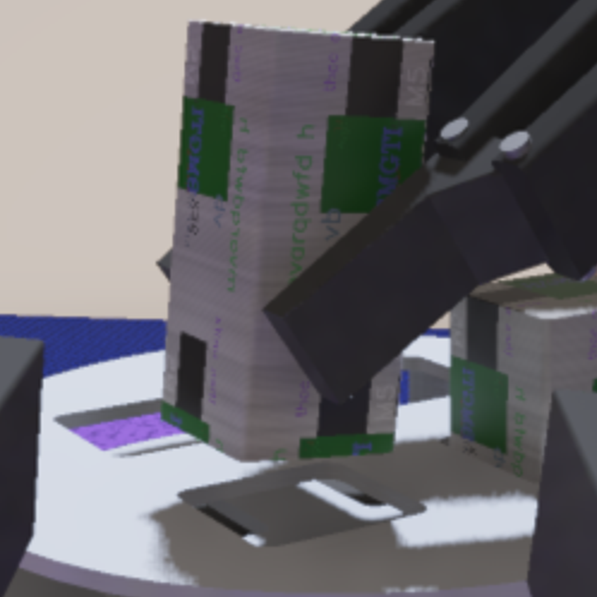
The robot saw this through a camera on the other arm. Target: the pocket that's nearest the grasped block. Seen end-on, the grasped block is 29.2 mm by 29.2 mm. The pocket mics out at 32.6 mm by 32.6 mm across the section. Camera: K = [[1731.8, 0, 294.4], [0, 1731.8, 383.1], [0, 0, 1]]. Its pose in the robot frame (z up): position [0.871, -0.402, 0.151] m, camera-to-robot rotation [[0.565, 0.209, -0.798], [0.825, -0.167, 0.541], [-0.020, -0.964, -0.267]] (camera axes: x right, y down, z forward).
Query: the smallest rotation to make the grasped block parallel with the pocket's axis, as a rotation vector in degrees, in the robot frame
[7, -1, 0]
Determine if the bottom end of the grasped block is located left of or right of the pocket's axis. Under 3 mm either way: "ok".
Left
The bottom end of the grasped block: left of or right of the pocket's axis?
Left
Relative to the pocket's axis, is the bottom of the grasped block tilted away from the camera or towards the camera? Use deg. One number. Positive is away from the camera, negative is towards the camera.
-3
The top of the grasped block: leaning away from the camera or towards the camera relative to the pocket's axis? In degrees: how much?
Away, 3°
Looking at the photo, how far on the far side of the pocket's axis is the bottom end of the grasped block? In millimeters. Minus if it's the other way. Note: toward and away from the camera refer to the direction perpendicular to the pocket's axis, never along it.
-2.1
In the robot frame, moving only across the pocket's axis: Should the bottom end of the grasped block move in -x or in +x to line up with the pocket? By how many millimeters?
+x, 0.4 mm
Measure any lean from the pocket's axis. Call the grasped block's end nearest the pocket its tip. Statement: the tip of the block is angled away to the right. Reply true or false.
false
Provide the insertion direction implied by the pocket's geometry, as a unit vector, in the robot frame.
[0.00, 0.00, -1.00]
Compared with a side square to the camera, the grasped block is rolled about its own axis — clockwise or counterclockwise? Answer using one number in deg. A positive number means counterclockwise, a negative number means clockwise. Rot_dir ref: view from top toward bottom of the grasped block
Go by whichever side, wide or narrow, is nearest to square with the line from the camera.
31
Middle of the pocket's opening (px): [300, 501]
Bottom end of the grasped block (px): [275, 435]
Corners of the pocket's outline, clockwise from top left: [169, 492], [332, 459], [436, 510], [262, 549]
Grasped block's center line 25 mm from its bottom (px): [287, 285]
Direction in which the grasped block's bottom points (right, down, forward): [-0.08, 0.97, 0.21]
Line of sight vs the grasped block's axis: 76°
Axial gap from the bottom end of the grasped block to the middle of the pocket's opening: 12.4 mm
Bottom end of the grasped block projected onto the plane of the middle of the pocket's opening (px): [277, 506]
